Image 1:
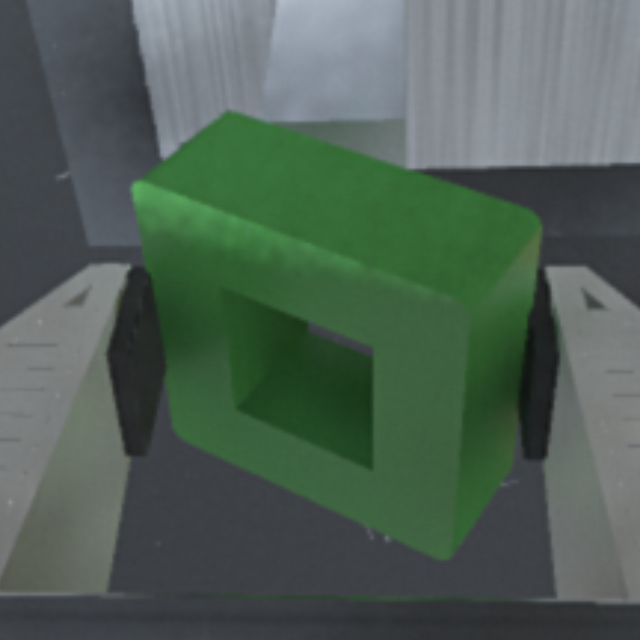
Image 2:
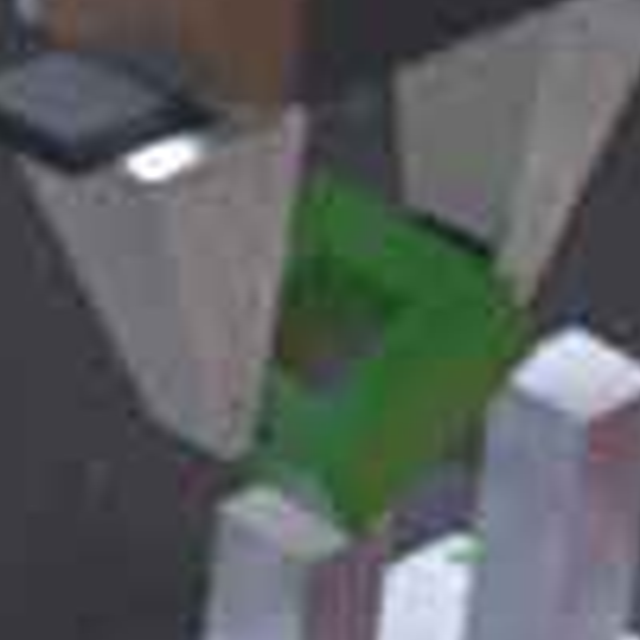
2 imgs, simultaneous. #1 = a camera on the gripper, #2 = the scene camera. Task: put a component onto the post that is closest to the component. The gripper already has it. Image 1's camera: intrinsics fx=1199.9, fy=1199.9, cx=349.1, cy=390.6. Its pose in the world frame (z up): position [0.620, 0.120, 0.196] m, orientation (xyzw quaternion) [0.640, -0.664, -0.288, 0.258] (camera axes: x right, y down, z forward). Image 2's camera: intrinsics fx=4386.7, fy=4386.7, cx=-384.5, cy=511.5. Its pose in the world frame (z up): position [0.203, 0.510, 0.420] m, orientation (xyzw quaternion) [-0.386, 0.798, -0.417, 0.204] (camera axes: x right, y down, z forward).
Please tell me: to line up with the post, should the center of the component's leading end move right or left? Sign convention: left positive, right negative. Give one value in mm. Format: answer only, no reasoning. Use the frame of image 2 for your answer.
4.3

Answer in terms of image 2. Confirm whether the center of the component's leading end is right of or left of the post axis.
Right

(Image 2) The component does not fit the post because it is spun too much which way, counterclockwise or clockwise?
clockwise

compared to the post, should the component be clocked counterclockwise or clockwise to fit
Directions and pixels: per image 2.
counterclockwise

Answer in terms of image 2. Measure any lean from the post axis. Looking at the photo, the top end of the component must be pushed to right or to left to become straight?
right

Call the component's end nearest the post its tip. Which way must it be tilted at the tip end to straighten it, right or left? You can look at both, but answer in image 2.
left

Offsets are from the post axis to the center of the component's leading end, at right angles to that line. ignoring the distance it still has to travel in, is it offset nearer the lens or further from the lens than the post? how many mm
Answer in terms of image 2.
further from the lens, 2.4 mm

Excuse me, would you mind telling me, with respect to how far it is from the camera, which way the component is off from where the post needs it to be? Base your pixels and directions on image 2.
Too far from the camera

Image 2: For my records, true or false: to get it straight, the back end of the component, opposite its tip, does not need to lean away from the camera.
False

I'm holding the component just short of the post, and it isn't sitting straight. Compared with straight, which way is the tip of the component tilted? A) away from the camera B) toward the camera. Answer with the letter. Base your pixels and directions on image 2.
A
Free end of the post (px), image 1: (336, 180)
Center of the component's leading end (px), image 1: (372, 298)
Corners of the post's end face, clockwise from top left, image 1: (259, 122), (405, 118), (407, 234), (273, 237)
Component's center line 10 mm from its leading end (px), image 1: (324, 351)
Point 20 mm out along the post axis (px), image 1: (330, 287)
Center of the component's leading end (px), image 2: (351, 384)
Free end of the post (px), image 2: (305, 512)
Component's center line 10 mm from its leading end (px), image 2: (330, 342)
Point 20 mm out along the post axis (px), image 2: (318, 391)
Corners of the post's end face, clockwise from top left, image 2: (218, 507), (305, 464), (393, 518), (306, 562)
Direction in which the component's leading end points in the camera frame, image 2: [0.41, 0.55, 0.73]
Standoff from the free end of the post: 20.0 mm
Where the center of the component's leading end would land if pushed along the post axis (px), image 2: (338, 506)
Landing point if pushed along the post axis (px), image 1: (374, 190)
